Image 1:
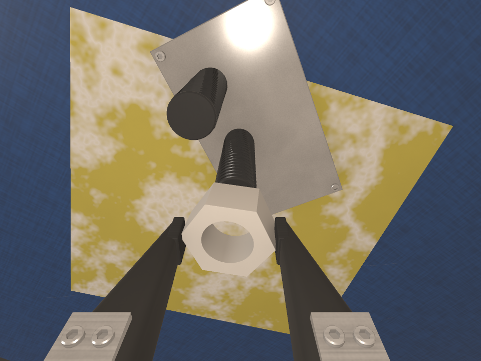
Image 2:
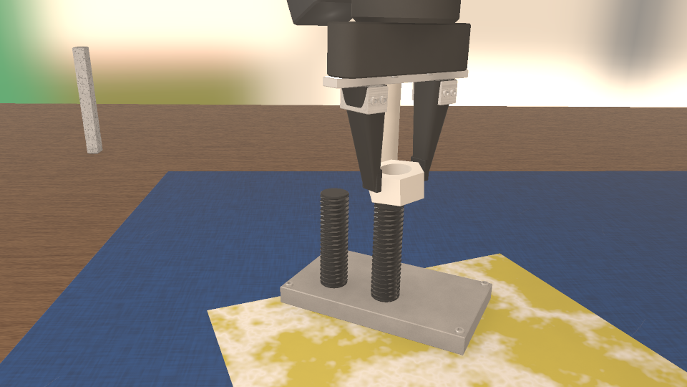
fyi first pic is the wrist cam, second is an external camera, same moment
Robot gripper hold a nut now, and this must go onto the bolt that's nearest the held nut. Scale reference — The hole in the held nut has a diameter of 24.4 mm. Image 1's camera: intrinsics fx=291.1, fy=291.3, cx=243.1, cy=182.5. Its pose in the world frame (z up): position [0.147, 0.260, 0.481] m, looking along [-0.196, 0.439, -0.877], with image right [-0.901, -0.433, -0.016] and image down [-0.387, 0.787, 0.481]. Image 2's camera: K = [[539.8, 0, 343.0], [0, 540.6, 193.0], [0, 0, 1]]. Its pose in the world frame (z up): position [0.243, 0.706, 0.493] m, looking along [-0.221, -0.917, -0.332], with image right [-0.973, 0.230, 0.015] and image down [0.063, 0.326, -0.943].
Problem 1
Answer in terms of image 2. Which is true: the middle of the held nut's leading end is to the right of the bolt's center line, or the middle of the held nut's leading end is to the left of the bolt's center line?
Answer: right
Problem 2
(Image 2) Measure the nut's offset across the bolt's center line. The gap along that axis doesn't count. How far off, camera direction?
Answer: 5.3 mm too close to the camera.
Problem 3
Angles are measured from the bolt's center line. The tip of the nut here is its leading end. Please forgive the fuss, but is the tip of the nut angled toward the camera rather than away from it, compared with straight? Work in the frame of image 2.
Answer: No
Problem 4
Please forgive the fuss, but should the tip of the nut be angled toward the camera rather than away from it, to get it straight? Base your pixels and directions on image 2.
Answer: Yes
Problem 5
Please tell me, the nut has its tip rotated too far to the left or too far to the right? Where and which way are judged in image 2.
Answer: Too far to the right.
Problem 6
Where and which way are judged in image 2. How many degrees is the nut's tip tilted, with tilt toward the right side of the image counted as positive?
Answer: 4°
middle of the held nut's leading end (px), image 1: [233, 217]
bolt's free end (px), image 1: [234, 197]
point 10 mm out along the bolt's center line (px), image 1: [233, 207]
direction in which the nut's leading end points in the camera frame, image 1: [0.11, -0.47, 0.87]
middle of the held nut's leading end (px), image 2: [395, 194]
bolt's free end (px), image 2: [389, 202]
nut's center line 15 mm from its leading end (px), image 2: [395, 176]
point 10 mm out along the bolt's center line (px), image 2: [389, 190]
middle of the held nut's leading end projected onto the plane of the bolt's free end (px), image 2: [395, 205]
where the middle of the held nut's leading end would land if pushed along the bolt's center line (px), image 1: [234, 208]
